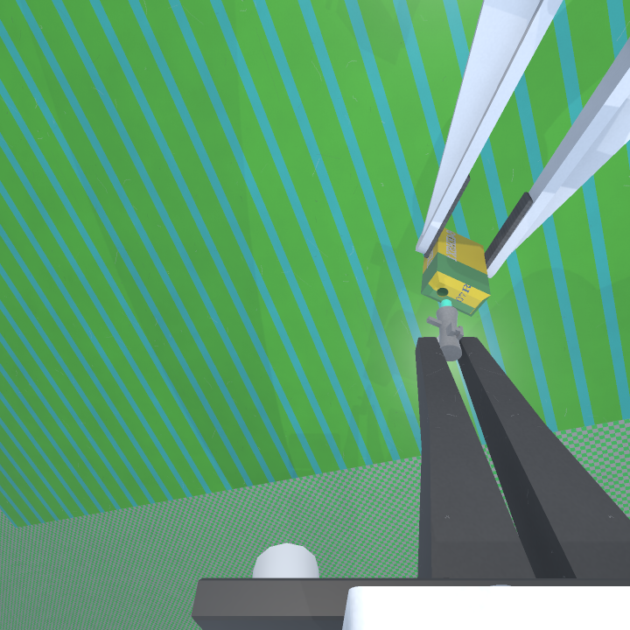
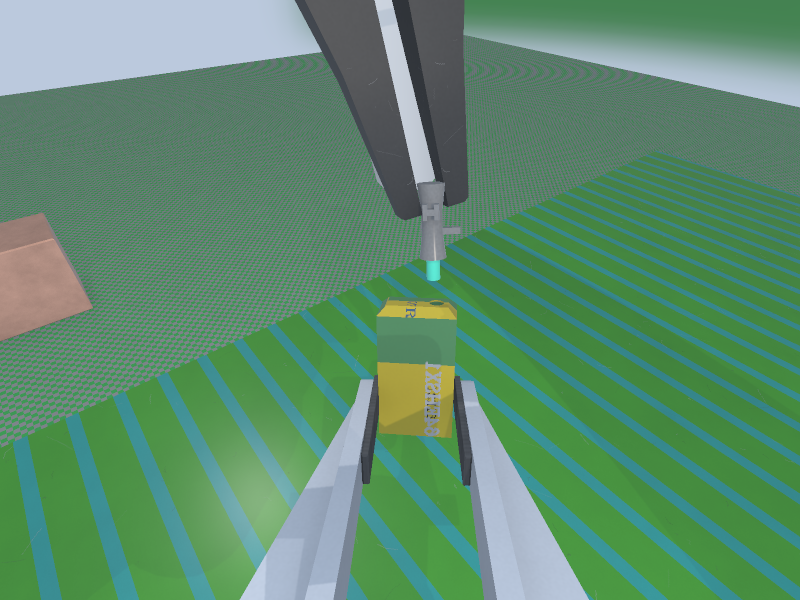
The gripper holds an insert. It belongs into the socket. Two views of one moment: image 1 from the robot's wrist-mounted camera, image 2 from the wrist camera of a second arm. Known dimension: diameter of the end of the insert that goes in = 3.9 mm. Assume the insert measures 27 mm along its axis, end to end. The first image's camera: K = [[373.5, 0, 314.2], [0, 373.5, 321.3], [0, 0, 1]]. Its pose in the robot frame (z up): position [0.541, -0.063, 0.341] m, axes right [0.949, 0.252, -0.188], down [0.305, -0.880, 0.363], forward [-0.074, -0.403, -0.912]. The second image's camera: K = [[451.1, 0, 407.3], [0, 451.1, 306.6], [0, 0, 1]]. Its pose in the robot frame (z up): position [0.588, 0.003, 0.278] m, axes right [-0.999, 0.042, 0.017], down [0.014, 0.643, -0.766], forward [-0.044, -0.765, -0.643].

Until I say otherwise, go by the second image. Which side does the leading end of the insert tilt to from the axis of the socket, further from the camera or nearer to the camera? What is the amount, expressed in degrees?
nearer, 0.3°

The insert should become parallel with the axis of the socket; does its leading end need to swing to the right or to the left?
left

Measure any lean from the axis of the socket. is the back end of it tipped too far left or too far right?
left

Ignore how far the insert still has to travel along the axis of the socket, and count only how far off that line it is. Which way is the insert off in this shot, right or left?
It's off to the left.

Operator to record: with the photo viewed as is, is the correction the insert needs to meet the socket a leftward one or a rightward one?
Rightward

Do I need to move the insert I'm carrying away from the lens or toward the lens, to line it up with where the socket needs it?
I need to move it away from the lens.

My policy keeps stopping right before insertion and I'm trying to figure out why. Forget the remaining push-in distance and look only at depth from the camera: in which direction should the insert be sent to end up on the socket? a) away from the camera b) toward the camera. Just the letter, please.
a
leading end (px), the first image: (446, 303)
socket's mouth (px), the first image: (442, 292)
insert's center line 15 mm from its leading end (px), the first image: (448, 329)
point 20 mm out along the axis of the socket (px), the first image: (442, 324)
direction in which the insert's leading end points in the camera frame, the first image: [0.21, -0.65, 0.73]
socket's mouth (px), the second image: (436, 302)
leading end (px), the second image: (433, 278)
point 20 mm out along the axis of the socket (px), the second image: (438, 235)
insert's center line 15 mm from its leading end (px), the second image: (432, 226)
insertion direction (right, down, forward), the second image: [0.00, 0.93, 0.36]
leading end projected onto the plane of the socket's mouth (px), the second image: (432, 303)
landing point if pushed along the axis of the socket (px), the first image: (446, 291)
